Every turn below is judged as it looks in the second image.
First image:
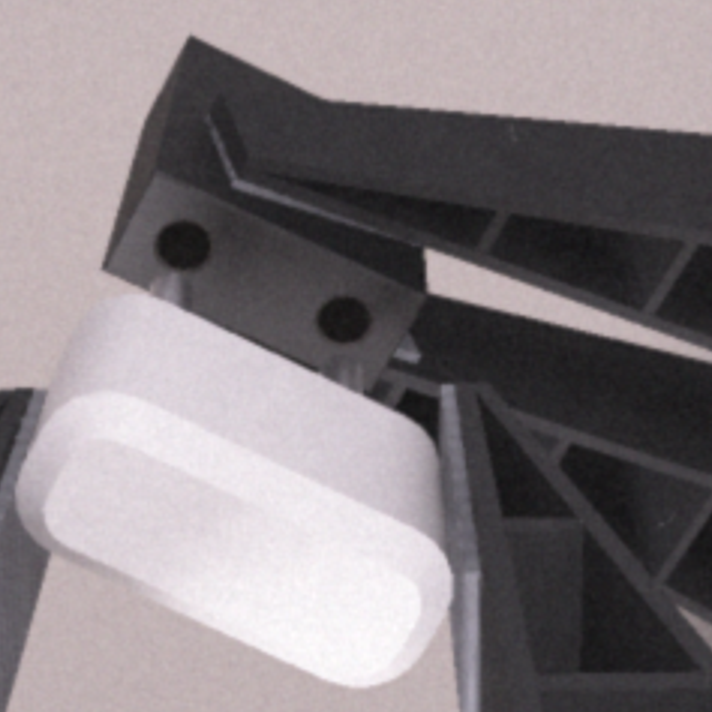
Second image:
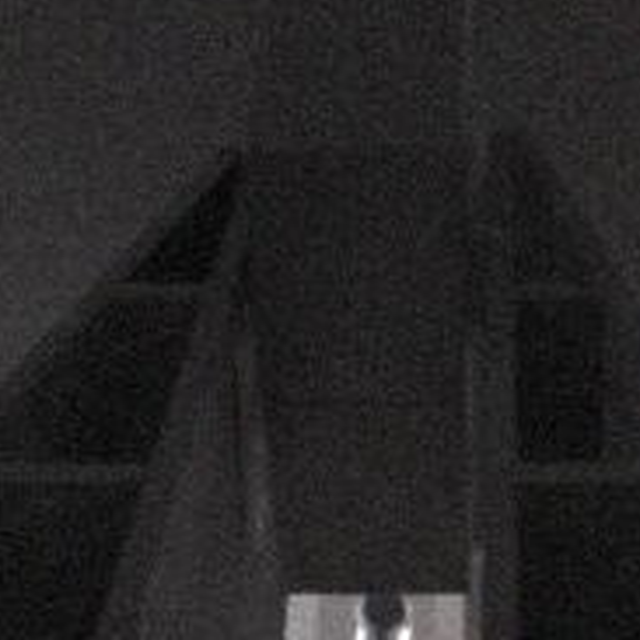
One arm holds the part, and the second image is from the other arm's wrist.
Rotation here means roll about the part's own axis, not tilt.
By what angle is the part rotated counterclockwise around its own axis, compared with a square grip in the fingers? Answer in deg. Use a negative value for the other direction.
28
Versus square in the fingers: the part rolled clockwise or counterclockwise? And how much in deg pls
28° counterclockwise
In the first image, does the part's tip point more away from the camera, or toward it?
Away
